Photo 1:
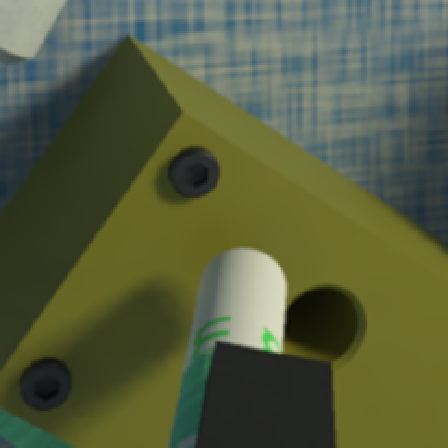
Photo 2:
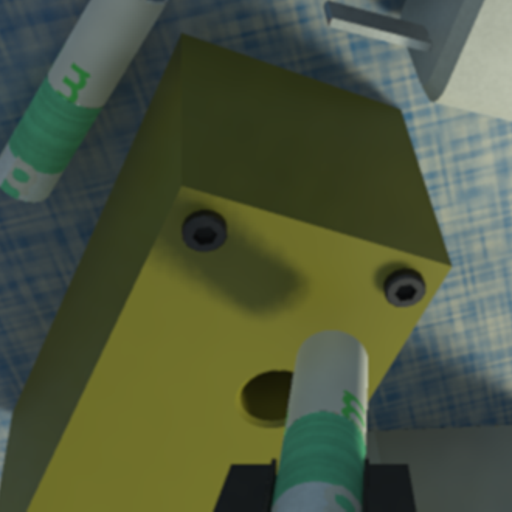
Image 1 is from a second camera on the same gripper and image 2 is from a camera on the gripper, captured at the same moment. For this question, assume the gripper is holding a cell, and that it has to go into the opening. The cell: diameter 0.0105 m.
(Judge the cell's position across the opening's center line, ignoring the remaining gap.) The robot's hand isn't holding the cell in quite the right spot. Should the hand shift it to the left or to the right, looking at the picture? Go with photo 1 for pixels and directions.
It should shift it to the right.
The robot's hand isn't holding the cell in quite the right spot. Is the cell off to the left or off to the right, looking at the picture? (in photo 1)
It's off to the left.
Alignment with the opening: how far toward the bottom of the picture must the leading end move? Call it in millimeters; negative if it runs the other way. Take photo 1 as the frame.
+10.8
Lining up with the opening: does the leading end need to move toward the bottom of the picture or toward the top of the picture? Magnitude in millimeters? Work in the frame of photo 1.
10.8 mm down
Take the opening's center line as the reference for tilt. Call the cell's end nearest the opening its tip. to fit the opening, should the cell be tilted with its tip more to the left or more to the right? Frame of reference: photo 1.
left
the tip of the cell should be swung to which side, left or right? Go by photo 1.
left
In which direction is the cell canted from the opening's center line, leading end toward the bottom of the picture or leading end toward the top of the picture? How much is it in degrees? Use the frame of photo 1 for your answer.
5.8 deg up
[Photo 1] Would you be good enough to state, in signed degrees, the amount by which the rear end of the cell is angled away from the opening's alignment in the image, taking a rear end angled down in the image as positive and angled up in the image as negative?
+5.8°
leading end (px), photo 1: (243, 285)
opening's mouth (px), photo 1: (320, 330)
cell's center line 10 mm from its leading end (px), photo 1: (237, 329)
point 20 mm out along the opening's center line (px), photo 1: (369, 402)
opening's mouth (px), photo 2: (275, 399)
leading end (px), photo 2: (332, 361)
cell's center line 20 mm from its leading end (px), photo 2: (324, 438)
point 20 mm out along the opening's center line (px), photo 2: (286, 504)
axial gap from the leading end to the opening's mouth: 7.3 mm
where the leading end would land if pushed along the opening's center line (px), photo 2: (326, 327)
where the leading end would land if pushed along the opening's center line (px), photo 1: (230, 263)
